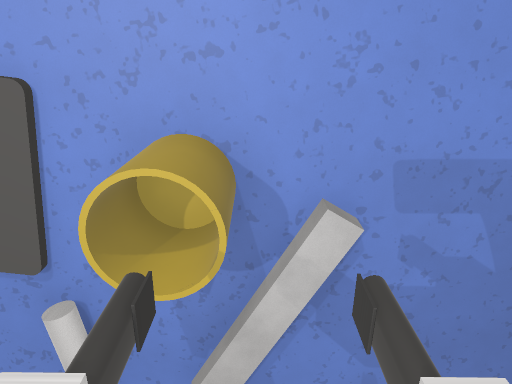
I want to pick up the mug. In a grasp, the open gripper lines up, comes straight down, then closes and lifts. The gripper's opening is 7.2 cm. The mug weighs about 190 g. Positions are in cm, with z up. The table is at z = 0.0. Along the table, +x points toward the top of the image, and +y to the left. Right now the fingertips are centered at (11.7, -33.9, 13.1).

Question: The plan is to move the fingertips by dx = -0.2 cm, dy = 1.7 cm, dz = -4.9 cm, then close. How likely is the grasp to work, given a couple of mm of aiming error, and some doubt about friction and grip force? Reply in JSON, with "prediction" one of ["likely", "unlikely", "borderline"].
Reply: {"prediction": "borderline"}
